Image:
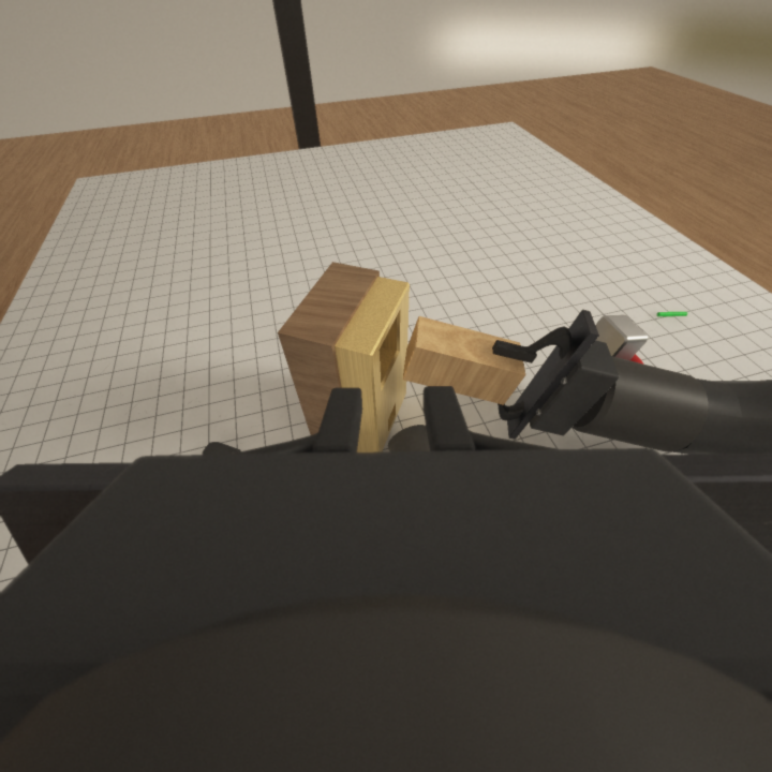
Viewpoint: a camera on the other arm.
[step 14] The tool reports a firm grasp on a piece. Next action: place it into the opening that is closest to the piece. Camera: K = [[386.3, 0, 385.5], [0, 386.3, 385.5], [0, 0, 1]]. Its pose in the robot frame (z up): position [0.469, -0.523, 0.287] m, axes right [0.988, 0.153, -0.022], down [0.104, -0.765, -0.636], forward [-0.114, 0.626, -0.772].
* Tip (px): (410, 347)
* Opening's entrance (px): (390, 350)
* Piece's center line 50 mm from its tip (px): (479, 365)
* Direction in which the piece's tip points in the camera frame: [-0.97, -0.24, -0.08]
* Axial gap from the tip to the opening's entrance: 12.0 mm
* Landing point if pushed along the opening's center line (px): (393, 343)
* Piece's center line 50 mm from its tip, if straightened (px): (483, 365)
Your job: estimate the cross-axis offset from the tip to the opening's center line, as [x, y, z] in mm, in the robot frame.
[-1.3, -6.4, -0.1]
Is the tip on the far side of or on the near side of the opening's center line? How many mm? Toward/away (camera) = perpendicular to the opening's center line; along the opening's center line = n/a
Unclear from this view: somewhere between 6.0 mm to the near side and 7.0 mm to the far side. I'd look again from closer, or from another side.
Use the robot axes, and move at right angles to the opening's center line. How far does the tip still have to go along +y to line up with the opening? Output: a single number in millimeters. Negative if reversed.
-6.4
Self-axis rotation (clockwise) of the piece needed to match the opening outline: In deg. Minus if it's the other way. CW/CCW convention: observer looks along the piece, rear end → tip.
-5
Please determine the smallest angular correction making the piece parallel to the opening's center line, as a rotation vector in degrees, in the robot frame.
[-3, -14, -12]
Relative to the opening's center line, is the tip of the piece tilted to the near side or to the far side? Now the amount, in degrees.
Near side, 18°
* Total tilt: 18°
